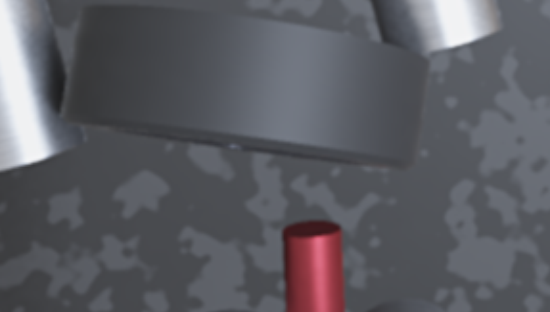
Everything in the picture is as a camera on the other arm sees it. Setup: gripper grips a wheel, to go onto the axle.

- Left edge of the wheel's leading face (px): x=61, y=123
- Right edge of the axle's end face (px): x=341, y=226
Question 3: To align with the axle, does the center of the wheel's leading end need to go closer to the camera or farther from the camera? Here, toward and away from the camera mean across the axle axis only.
Farther
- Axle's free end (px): x=311, y=229
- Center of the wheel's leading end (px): x=240, y=147
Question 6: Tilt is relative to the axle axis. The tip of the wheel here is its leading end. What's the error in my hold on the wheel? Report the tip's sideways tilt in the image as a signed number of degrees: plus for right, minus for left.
-11°
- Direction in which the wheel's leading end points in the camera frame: [-0.13, 0.98, -0.15]
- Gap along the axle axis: 10 mm
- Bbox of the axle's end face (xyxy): [281, 220, 341, 238]
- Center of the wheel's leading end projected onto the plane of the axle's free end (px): x=245, y=238
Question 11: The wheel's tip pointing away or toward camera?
toward
